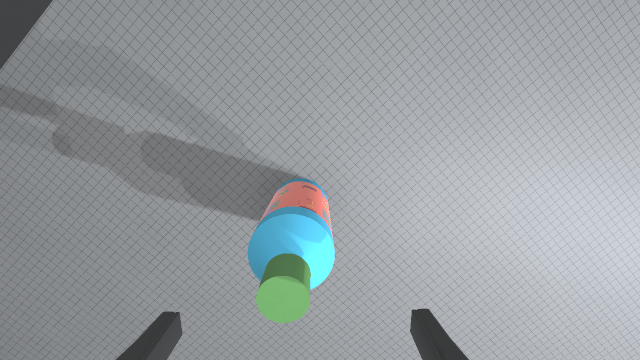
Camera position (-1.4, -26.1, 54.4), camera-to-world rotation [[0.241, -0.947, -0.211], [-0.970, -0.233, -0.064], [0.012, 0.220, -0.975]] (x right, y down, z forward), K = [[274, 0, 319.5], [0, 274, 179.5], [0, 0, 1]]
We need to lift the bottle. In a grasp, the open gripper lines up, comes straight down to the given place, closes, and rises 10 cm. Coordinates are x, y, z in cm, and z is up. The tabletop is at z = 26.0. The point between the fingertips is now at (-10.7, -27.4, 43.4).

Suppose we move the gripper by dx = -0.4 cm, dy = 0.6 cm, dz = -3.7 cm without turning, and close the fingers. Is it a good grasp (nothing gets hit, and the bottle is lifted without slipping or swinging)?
Yes

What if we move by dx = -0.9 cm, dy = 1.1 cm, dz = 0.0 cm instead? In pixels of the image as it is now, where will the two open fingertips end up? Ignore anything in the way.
(156, 333) and (383, 331)

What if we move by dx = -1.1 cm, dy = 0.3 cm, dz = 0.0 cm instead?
(173, 341) and (398, 338)

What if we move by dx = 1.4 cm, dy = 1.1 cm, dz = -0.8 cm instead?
(171, 282) and (392, 279)

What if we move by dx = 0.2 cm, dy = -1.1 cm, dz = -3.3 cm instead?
(227, 282) and (410, 280)
